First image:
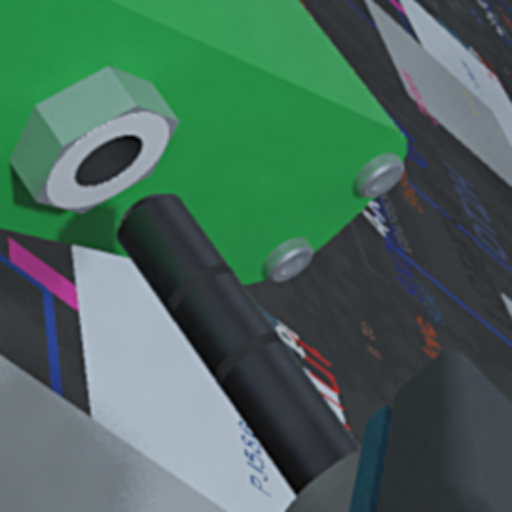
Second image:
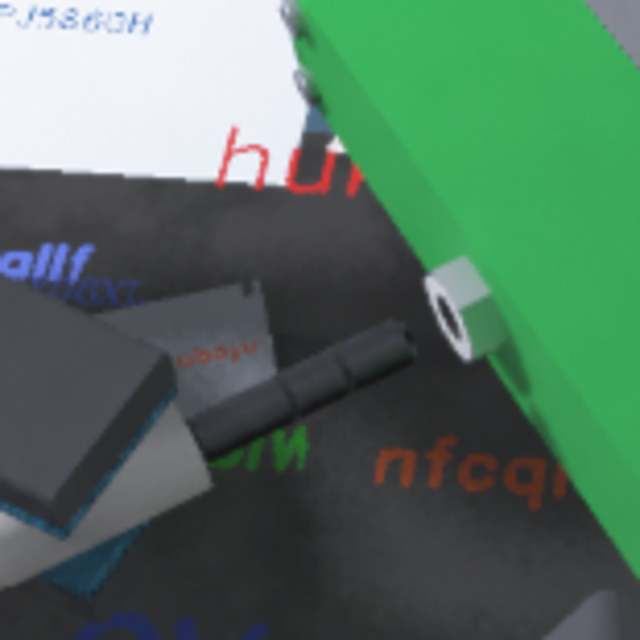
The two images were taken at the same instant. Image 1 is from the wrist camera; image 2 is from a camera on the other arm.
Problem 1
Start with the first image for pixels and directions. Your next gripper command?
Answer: It's lined up and straight, so push it straight in.
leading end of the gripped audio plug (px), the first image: [143, 211]
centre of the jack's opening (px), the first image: [108, 160]
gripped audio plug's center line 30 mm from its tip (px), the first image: [340, 488]
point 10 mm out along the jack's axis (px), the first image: [168, 246]
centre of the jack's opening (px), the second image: [449, 318]
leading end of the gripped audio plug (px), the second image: [408, 338]
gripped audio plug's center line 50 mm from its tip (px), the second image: [36, 519]
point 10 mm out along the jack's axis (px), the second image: [379, 352]
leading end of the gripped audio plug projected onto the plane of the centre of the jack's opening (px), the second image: [449, 318]
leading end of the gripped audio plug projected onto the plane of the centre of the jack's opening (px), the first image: [108, 161]
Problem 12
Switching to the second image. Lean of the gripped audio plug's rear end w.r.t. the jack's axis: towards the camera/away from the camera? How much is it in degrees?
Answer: towards, 0.7°
